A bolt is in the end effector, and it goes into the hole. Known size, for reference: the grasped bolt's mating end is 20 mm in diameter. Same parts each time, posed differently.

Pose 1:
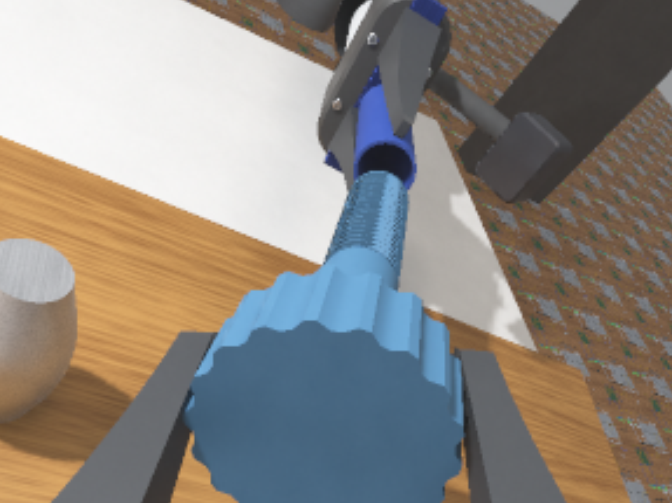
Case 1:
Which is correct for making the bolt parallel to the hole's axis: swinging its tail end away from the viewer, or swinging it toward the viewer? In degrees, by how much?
away, 4°

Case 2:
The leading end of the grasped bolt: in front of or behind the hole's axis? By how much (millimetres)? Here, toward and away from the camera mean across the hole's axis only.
in front, 2.3 mm
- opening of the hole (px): (384, 171)
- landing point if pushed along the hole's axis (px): (378, 165)
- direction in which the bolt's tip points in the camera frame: [0.16, -0.55, 0.82]
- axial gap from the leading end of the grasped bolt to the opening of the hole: 31.1 mm

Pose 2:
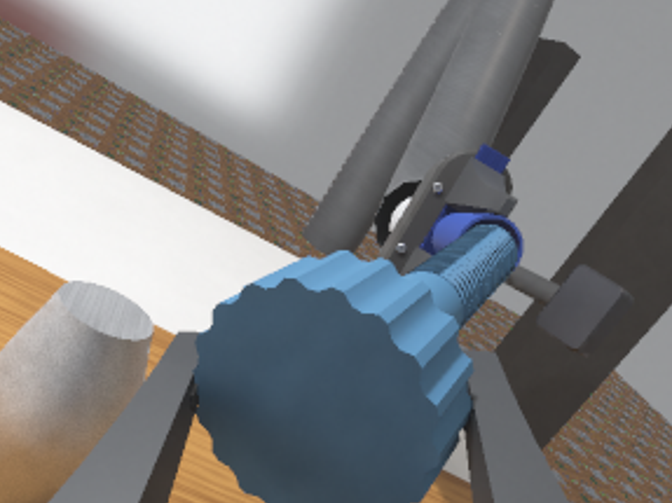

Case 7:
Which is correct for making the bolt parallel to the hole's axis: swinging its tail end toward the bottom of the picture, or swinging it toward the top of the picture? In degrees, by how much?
up, 9°

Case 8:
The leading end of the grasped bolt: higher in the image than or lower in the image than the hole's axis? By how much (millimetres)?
lower, 0.9 mm
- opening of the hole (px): (489, 248)
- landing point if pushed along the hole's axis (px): (478, 251)
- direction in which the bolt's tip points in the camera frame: [0.47, -0.36, 0.81]

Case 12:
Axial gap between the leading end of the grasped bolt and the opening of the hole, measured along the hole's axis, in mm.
Can't tell exactly from nearly end-on: probably 0 to 22 mm. A side view would help.

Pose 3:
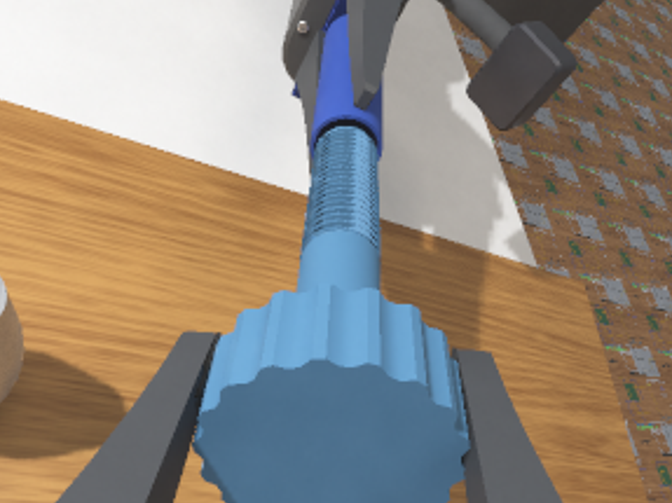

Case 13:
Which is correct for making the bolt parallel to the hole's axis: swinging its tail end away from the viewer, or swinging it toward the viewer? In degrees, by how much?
away, 7°

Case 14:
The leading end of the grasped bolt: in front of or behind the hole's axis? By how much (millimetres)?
0.0 mm
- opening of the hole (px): (346, 148)
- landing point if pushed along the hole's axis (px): (346, 148)
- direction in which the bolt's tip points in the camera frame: [0.06, -0.67, 0.74]
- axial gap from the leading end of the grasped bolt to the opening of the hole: 3.9 mm

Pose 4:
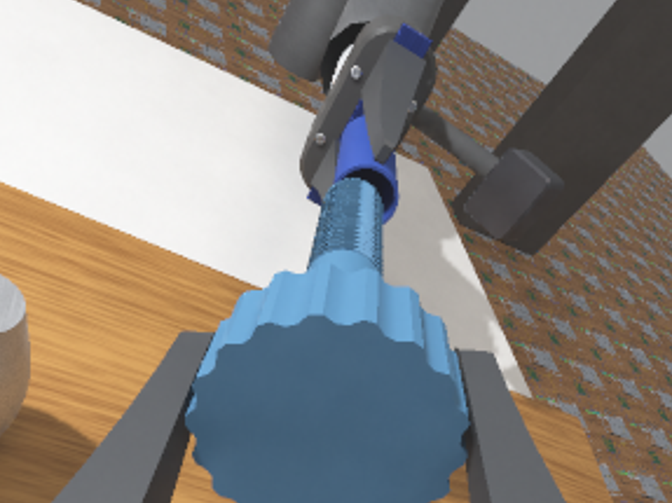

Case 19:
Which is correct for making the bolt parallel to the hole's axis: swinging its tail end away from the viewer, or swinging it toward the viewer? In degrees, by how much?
away, 1°

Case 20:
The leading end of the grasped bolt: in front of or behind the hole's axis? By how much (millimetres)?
in front, 0.2 mm
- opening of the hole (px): (364, 198)
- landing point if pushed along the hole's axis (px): (353, 197)
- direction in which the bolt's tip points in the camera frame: [0.09, -0.53, 0.84]
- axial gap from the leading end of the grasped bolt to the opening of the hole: 9.9 mm

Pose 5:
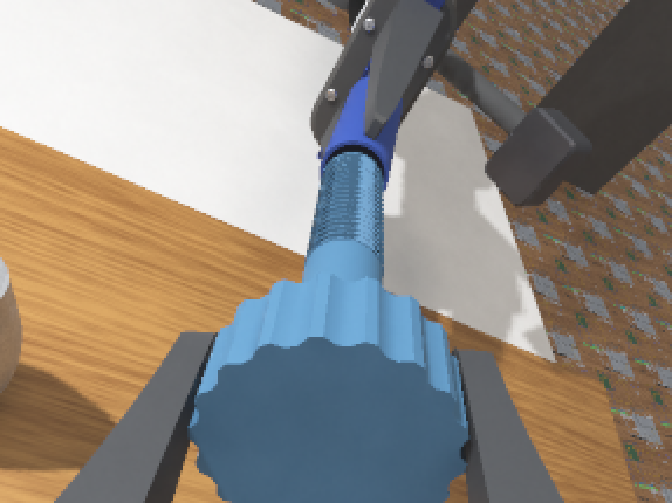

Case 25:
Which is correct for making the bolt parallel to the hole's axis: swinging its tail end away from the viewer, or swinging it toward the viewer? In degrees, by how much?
away, 3°

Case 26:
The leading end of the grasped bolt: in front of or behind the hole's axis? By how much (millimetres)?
in front, 0.2 mm
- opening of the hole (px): (353, 175)
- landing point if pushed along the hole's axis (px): (353, 174)
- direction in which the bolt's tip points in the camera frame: [0.08, -0.60, 0.79]
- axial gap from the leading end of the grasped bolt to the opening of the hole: 5.4 mm

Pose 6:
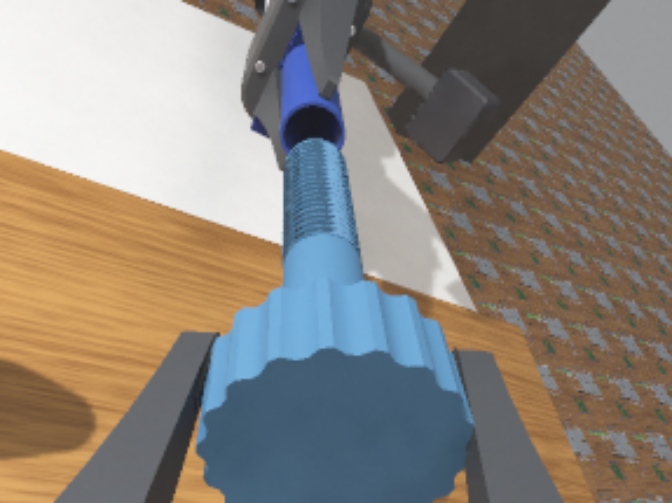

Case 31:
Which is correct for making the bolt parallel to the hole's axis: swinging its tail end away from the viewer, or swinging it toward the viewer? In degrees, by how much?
0°

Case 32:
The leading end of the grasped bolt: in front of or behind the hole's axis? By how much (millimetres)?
0.0 mm
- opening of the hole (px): (312, 135)
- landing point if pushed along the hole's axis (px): (313, 135)
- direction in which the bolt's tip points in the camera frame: [-0.03, -0.64, 0.77]
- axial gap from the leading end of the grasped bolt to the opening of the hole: 28.0 mm
